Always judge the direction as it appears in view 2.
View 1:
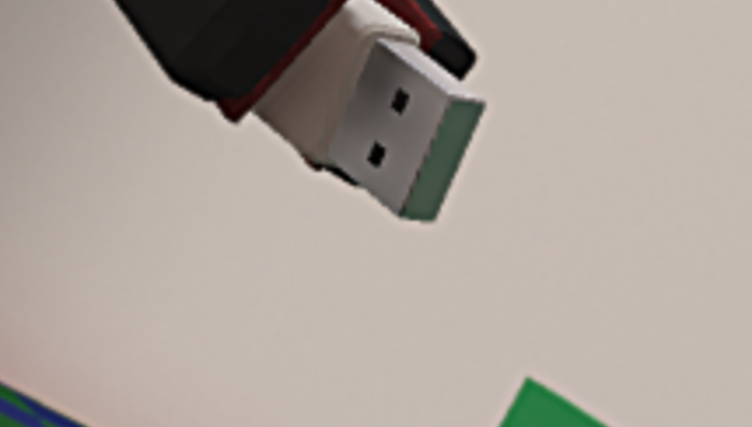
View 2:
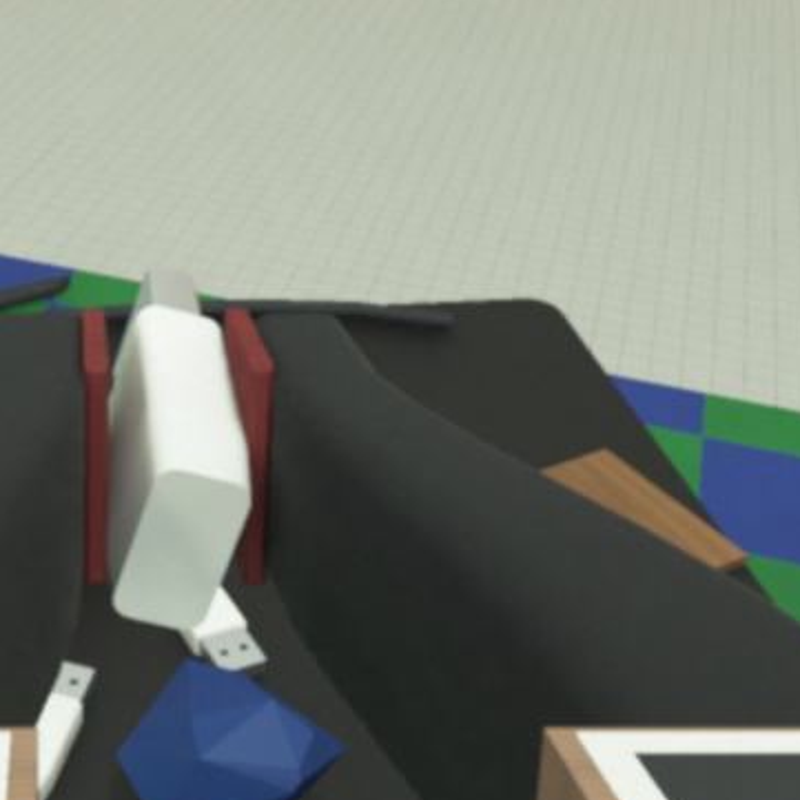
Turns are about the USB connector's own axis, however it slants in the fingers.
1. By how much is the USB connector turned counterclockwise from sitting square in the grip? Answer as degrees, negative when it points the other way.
-16
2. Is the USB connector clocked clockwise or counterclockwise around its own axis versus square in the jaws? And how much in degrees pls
16° clockwise
